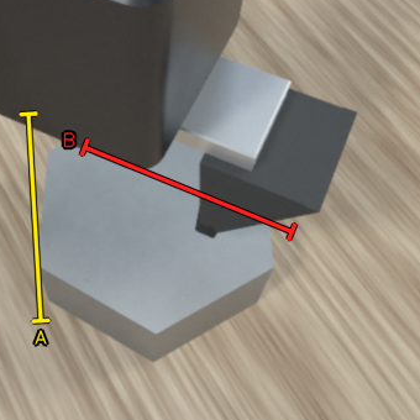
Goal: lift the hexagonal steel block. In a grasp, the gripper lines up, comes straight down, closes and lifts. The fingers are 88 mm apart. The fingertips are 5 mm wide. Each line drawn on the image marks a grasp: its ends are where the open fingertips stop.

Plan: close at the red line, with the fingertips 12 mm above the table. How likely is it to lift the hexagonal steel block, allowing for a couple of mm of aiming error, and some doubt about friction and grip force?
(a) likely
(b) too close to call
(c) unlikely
c
